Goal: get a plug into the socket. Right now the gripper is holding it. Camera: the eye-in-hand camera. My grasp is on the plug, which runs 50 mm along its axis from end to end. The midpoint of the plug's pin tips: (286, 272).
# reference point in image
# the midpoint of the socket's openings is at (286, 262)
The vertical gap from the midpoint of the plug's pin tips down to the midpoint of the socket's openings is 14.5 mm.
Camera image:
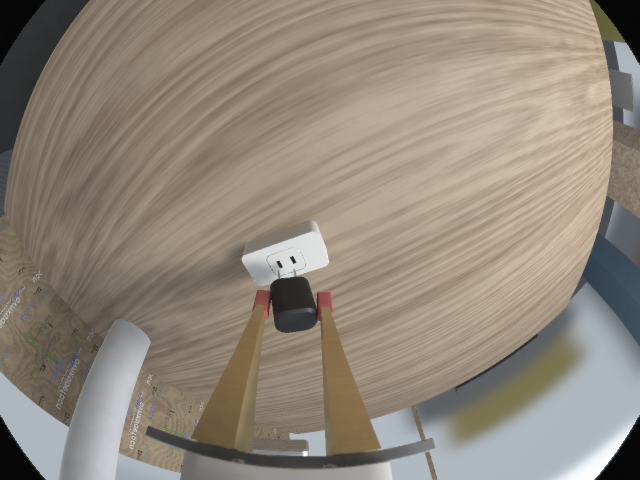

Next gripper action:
Tilt the plug's rear end 9 deg left and 3 deg towards the camera, pivoting on its leading end. Turn it 22 deg counterclockwise, as seen from its rear end. Shift the plug 1 mm away from the camera. Then guide it straight in.
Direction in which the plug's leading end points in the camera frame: [-0.24, -0.56, 0.79]
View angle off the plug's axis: 43 deg
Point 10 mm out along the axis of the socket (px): (286, 269)
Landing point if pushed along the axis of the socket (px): (286, 261)
